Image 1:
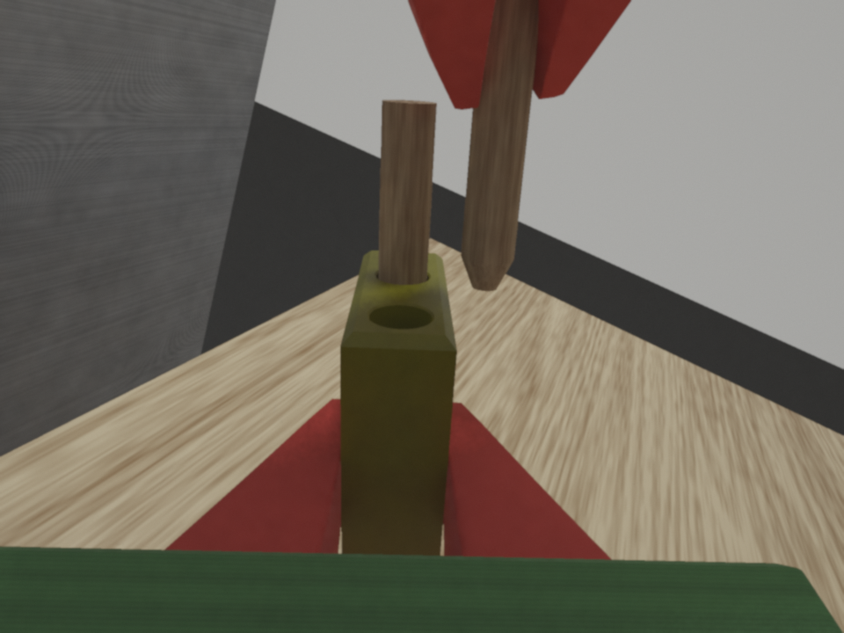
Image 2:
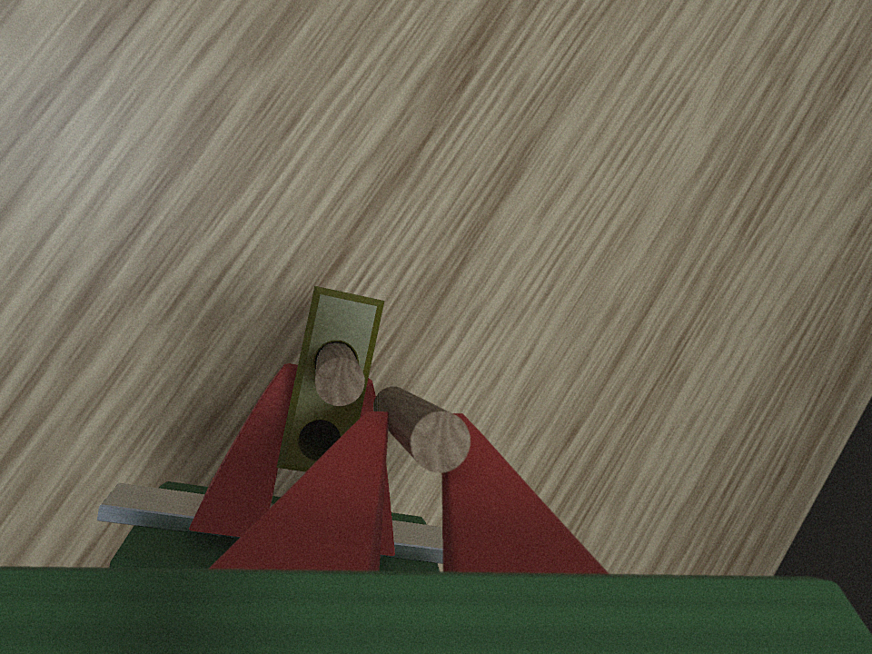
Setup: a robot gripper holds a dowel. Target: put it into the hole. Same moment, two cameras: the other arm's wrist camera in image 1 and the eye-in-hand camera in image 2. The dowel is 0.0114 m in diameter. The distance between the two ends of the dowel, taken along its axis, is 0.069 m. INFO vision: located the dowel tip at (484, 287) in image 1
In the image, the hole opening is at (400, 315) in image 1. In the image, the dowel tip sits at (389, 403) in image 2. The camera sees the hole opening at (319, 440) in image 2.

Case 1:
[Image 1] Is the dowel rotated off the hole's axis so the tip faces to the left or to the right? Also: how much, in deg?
0 degrees
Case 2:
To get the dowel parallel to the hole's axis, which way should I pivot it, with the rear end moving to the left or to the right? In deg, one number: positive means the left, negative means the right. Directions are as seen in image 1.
0
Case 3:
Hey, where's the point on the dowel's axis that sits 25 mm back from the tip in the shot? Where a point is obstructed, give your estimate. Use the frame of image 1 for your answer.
(495, 170)
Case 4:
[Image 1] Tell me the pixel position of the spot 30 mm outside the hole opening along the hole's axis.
(406, 157)
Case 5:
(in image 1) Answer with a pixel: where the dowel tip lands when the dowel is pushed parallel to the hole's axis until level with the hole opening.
(483, 292)
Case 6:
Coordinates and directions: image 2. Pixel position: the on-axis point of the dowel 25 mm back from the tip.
(403, 413)
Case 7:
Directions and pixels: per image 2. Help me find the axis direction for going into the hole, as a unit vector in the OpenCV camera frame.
[-0.19, -0.06, 0.98]
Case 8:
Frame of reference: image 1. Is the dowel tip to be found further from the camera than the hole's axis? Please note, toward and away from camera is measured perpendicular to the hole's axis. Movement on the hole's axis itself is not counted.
Yes
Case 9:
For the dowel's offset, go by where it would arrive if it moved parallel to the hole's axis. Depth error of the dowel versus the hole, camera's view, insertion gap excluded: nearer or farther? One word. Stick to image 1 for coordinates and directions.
farther
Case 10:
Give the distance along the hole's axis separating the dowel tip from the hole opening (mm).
1.0
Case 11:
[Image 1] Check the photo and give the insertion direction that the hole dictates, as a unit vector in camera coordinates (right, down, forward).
[-0.05, 0.92, 0.39]
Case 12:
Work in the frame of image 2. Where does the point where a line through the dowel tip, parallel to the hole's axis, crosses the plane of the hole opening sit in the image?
(389, 403)
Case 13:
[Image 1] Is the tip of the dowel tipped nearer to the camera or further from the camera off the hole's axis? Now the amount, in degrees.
5 degrees nearer
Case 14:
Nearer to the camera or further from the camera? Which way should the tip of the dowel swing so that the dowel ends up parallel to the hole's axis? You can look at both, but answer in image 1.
Further
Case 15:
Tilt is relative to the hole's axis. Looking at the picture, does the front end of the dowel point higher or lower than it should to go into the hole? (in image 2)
lower
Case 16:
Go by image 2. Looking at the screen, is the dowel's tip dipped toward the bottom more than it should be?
Yes
